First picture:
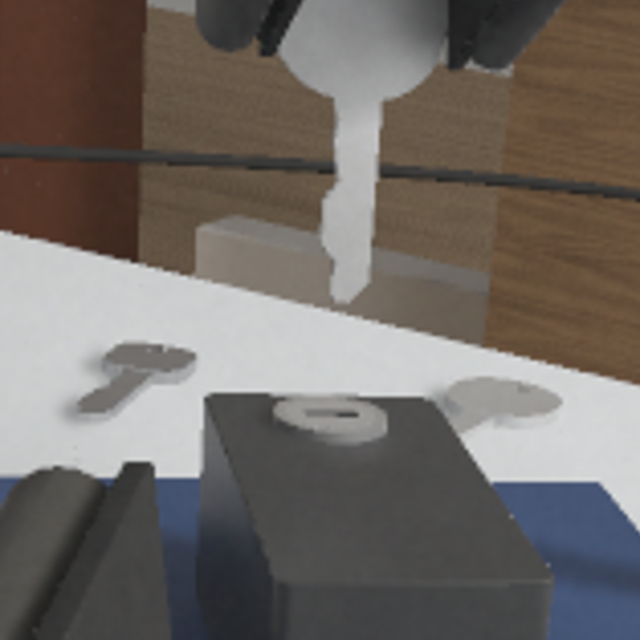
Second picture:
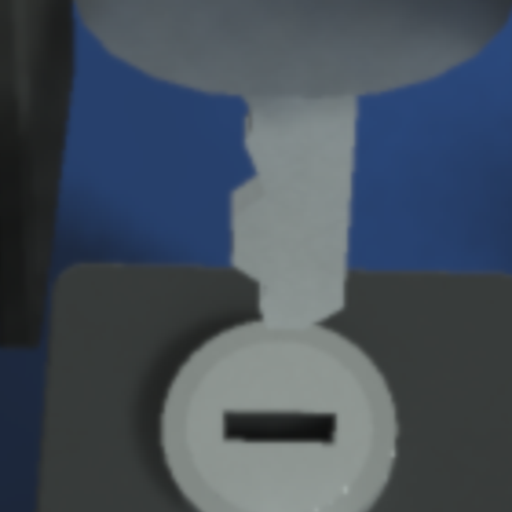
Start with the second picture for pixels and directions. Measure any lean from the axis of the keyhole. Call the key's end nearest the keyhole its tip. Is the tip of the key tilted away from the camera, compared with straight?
No
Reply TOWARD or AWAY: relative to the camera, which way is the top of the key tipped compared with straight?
AWAY
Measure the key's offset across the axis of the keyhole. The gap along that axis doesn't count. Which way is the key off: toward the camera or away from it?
Away from the camera, 1 mm.
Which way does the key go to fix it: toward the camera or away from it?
Toward the camera, 1 mm.
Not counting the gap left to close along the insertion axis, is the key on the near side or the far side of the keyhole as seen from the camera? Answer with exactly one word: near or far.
far
